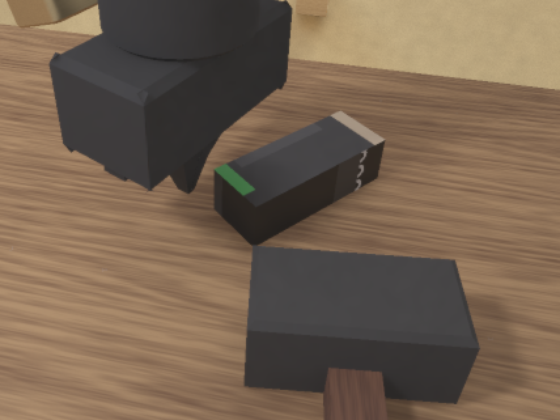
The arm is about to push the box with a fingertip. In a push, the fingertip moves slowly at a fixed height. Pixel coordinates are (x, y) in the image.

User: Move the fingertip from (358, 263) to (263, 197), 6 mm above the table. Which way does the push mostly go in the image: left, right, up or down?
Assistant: left

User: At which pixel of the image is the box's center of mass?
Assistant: (300, 173)

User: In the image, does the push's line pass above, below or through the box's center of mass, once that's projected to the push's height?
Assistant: Below it

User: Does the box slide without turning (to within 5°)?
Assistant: No.
